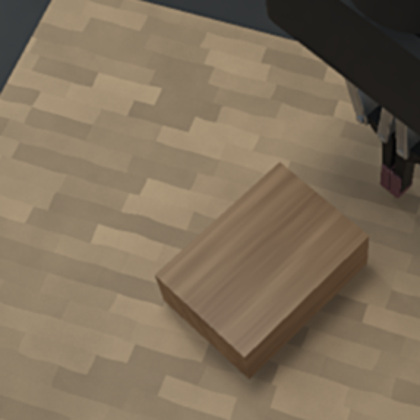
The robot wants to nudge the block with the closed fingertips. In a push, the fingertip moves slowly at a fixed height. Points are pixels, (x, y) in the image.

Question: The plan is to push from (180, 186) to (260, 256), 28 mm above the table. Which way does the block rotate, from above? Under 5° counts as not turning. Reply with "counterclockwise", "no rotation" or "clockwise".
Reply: no rotation
